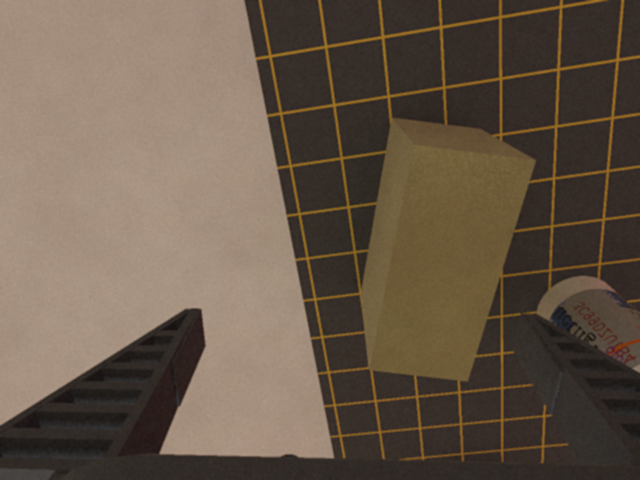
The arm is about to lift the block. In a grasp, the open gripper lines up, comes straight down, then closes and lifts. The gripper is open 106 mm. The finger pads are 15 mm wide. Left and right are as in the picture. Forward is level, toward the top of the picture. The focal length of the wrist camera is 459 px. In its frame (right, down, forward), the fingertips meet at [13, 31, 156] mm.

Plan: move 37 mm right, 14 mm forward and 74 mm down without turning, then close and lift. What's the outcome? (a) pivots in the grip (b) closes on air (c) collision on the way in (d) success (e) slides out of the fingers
d
